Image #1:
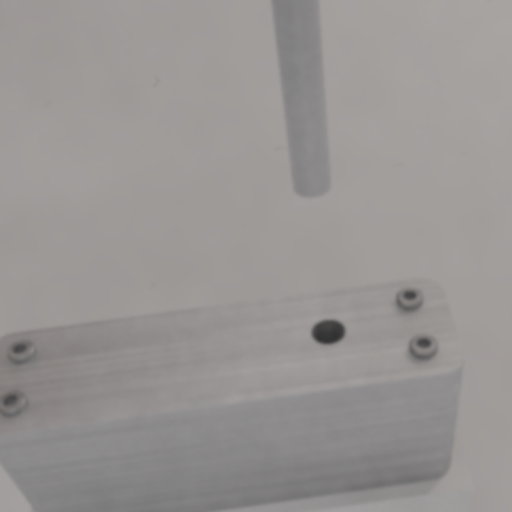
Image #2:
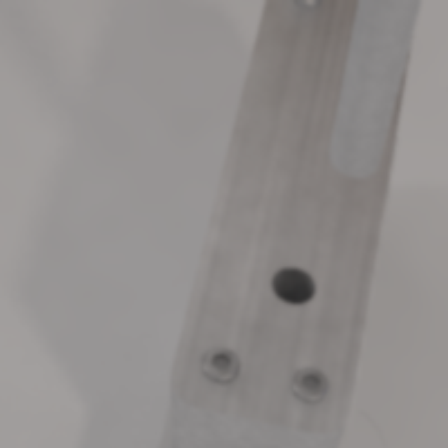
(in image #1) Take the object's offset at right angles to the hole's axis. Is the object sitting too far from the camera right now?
Yes
